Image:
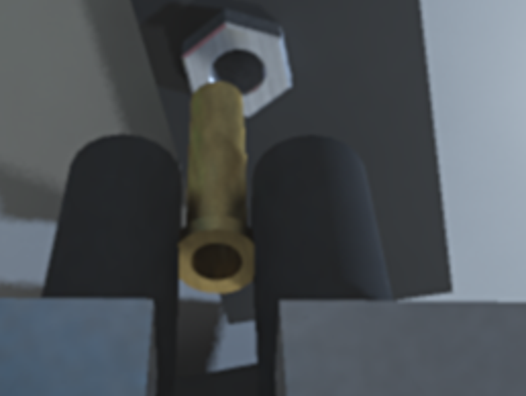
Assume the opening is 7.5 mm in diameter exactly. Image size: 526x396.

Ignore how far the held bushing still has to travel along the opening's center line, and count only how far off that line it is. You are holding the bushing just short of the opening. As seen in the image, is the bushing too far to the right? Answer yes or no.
No
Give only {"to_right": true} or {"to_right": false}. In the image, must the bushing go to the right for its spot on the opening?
{"to_right": true}
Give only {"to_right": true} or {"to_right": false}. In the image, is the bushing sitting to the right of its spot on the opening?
{"to_right": false}
